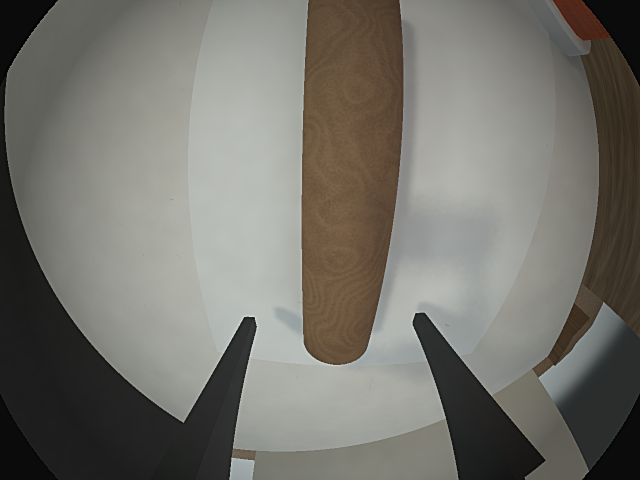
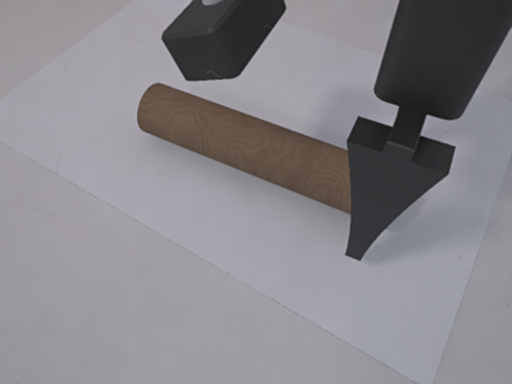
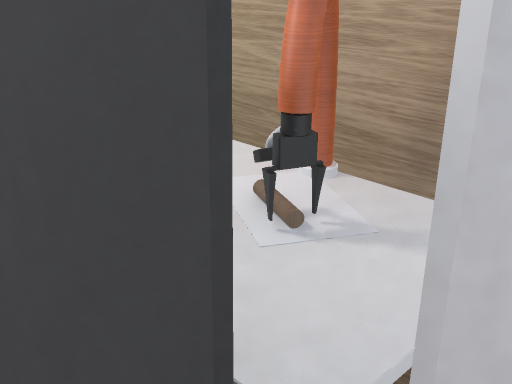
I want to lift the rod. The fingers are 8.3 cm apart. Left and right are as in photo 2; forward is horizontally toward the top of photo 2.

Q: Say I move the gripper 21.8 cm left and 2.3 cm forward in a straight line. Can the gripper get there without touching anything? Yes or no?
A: No
